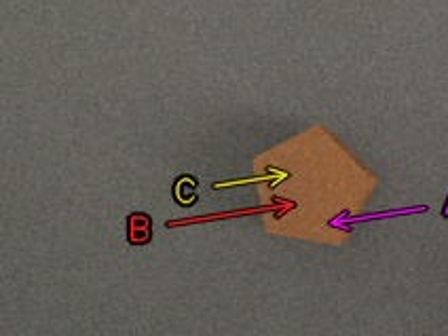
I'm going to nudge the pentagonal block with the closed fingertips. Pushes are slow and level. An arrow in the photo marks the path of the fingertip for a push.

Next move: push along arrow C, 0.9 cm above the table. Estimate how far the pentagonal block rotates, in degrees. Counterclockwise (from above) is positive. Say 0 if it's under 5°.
-9
